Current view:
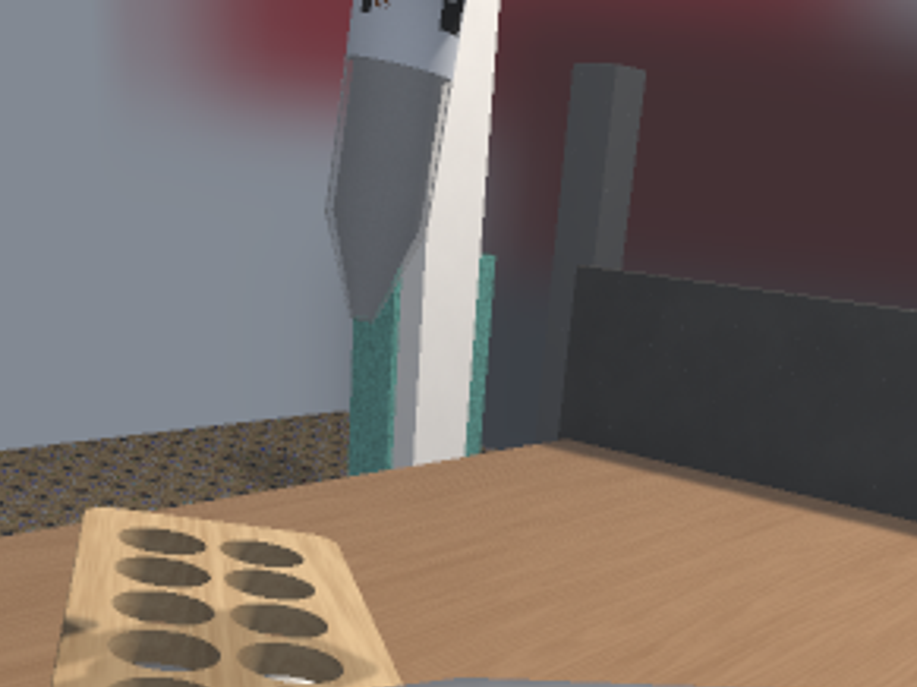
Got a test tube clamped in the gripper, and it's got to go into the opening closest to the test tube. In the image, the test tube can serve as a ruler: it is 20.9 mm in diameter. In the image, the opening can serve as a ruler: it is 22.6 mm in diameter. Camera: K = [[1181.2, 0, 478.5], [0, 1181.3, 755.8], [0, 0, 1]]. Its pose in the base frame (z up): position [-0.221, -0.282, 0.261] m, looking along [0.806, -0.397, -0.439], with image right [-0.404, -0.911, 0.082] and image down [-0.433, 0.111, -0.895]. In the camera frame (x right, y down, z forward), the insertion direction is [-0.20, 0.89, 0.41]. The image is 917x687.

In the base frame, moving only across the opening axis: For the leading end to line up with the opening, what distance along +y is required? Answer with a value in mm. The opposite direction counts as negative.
8
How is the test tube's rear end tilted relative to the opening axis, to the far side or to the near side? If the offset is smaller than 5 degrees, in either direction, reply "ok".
ok
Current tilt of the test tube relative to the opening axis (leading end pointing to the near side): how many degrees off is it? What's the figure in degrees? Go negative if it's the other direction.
0
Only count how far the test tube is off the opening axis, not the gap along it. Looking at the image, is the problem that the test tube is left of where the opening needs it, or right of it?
It's right of it.
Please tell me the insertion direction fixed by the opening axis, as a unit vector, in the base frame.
[0.02, 0.12, -0.99]
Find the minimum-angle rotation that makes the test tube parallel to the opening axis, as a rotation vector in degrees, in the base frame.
[0, 0, 0]
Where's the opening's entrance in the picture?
(279, 620)
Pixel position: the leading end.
(361, 319)
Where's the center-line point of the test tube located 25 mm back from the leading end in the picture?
(381, 189)
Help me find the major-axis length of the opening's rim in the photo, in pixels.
100
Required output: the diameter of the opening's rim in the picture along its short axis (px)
32
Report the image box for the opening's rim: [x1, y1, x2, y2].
[229, 602, 328, 638]
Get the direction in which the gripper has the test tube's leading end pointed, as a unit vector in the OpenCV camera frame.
[-0.20, 0.89, 0.41]
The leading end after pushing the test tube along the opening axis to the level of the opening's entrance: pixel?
(315, 623)
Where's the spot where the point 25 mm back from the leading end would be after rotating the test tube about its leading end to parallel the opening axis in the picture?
(381, 189)
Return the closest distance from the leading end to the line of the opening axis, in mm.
8
